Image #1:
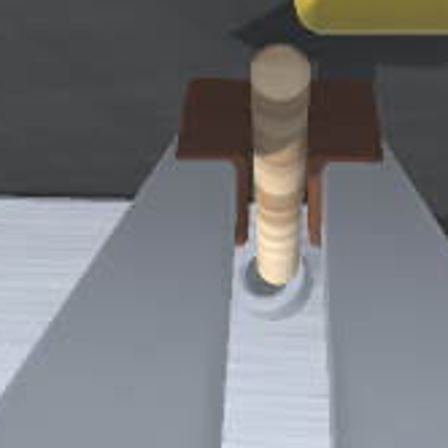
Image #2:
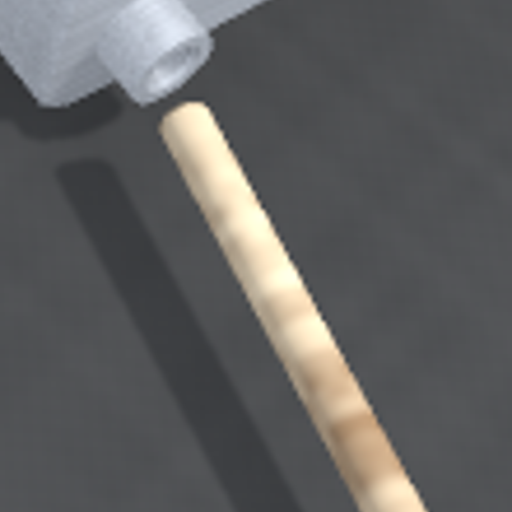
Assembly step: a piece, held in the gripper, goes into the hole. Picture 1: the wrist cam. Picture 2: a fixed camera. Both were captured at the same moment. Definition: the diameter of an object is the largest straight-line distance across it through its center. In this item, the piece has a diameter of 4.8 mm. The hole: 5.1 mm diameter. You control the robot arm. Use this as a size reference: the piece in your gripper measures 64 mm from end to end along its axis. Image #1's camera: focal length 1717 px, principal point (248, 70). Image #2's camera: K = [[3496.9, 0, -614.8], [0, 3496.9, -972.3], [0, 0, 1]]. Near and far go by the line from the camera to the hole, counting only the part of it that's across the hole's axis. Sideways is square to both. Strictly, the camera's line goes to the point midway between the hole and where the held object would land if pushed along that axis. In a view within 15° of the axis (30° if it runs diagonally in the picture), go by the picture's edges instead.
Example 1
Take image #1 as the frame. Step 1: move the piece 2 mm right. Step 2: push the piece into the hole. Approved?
No. That move goes the wrong way. Swing the piece's rear end 11.7° left, pivoting on its tip. Shift the piece 2 mm left. Then guide it straight in.
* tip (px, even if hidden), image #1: (278, 264)
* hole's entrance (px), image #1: (265, 272)
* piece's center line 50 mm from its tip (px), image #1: (279, 126)
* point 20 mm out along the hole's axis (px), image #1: (226, 231)
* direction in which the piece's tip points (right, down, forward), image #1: [0.01, 0.35, 0.94]
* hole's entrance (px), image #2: (173, 69)
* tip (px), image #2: (180, 114)
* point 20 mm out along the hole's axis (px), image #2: (316, 244)
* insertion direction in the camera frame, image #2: [-0.50, -0.59, 0.64]
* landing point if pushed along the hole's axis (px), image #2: (153, 80)
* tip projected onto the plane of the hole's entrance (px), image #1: (284, 272)
